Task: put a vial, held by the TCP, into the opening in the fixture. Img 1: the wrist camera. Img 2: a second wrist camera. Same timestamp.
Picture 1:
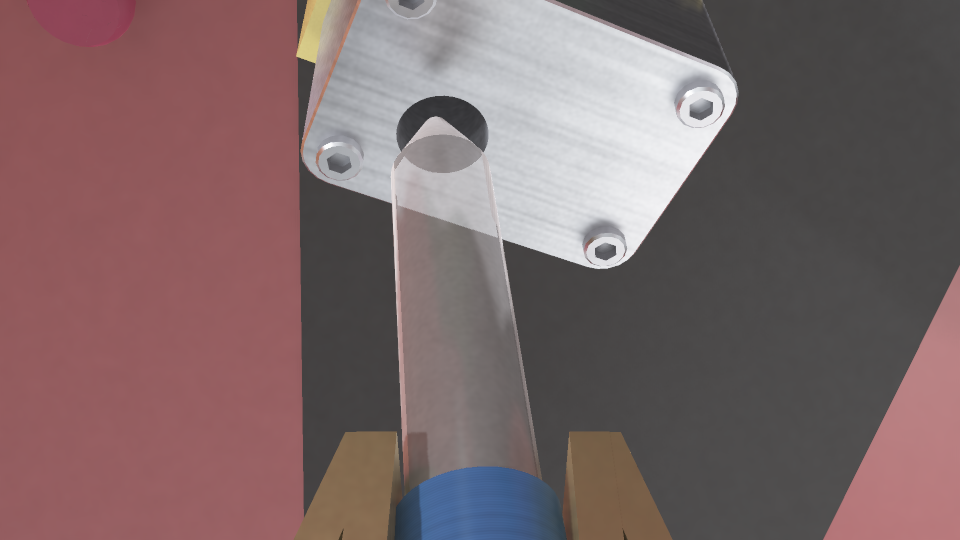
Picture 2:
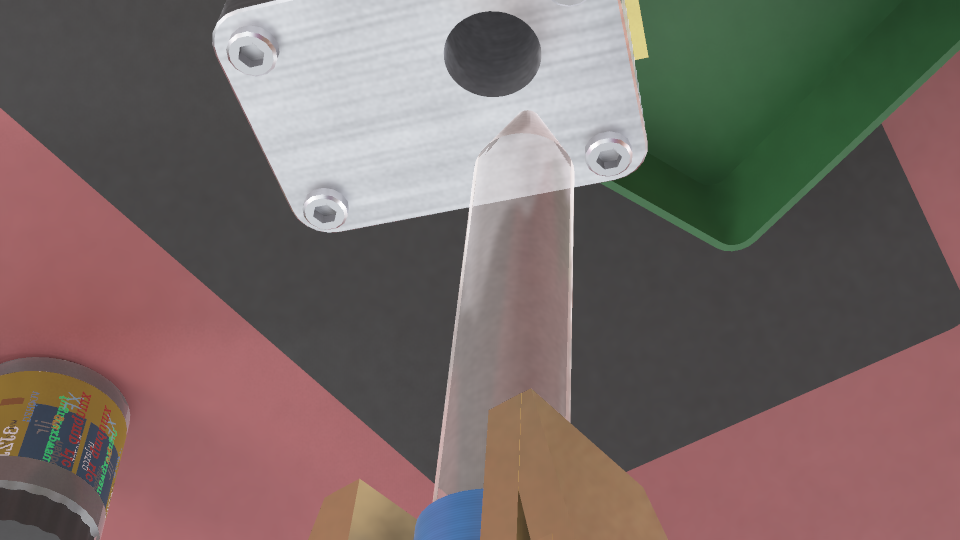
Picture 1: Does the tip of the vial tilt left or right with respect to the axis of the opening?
Left

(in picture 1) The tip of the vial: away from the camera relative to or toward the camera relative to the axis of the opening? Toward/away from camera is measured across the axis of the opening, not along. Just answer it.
Toward

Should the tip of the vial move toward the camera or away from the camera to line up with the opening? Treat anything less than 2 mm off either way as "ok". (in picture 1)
Away

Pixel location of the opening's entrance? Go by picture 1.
[442, 135]

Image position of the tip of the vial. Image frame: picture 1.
[435, 126]

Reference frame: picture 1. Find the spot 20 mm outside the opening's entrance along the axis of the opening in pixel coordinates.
[443, 226]

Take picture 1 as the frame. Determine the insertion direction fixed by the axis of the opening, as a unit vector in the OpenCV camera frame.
[-0.03, -0.66, 0.75]

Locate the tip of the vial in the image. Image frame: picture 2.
[527, 119]

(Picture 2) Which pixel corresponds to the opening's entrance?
[492, 55]

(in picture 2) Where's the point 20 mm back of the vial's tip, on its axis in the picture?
[520, 225]

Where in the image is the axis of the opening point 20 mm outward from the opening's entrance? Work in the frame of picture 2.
[489, 145]

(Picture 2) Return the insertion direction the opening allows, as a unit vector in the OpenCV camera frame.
[0.03, -0.67, 0.74]

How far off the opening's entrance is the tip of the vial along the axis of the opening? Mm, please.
8 mm

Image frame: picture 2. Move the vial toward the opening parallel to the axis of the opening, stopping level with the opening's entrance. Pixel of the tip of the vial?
[527, 86]

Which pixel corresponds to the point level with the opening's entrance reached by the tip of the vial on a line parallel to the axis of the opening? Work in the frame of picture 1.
[435, 94]
